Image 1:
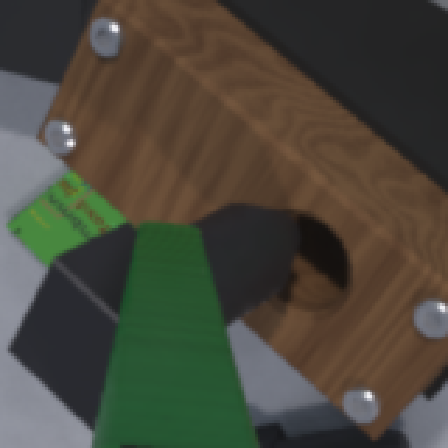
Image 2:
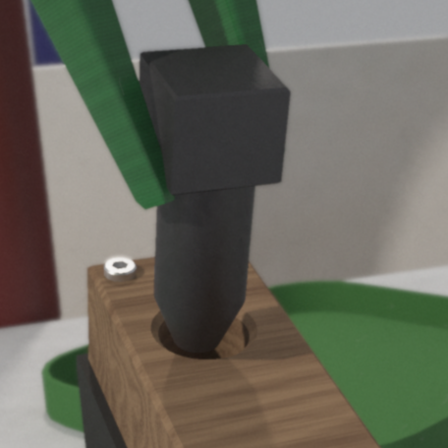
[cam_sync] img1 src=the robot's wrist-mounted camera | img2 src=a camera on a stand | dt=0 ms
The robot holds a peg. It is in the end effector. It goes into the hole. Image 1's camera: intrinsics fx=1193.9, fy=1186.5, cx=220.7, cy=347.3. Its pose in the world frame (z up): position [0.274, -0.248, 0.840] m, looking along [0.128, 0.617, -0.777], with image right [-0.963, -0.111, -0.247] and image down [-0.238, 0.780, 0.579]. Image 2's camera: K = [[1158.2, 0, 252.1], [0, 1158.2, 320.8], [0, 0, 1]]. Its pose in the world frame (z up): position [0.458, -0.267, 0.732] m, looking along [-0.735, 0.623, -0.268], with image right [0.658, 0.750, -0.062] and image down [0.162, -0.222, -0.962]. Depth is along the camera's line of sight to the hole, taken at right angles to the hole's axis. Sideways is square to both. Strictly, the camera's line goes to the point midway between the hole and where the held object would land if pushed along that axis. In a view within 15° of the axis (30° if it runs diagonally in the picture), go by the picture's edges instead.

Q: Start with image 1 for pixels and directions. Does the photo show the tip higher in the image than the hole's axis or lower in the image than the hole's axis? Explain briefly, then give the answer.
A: Tip at [277, 233], hole at [298, 266]
Gap along the axis ≈ 2.0 mm
Pushed straight in, it lands at [283, 230]
Its miss has a component of 38.3 px up in the image
Scale that way ≈ 5.93 px/mm
Offset = 38.3 / 5.93 = 6.5 mm
So: higher
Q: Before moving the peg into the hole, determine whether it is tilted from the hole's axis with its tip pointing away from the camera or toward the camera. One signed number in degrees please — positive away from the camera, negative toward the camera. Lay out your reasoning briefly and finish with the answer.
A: If it were straight, the peg would be seen about 35° from end-on
It's seen about 36° from end-on
Its tail end leans 36 - 35 = 1° away from the camera, so its tip points toward the camera
So: -1
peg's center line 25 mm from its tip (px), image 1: [193, 283]
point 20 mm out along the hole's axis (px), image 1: [237, 307]
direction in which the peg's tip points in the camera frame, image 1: [0.54, -0.37, 0.75]
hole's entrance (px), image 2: [204, 328]
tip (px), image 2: [196, 338]
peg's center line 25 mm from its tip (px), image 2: [204, 221]
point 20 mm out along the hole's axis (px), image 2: [208, 237]
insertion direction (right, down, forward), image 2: [-0.06, 0.83, 0.56]
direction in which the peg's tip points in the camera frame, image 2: [-0.08, 0.82, 0.57]
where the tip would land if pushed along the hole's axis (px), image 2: [196, 347]
